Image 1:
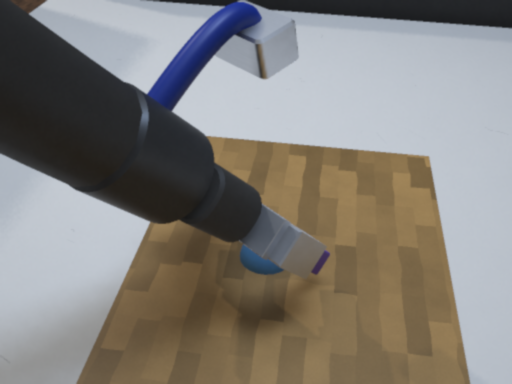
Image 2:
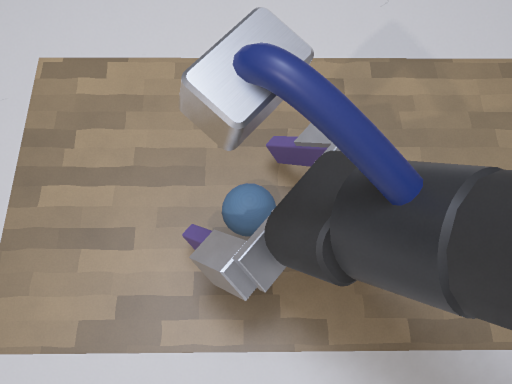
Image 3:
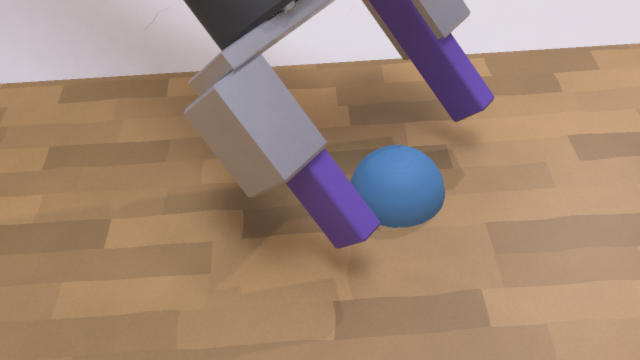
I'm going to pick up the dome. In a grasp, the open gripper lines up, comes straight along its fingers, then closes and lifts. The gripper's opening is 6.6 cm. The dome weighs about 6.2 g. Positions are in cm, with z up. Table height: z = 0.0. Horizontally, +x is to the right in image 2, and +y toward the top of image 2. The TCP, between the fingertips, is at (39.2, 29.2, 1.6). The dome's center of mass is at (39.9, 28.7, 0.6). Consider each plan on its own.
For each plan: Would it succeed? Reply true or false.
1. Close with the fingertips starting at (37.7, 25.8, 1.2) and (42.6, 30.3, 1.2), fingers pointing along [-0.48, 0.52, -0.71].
false
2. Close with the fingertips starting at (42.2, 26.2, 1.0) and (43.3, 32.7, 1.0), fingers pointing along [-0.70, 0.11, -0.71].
false
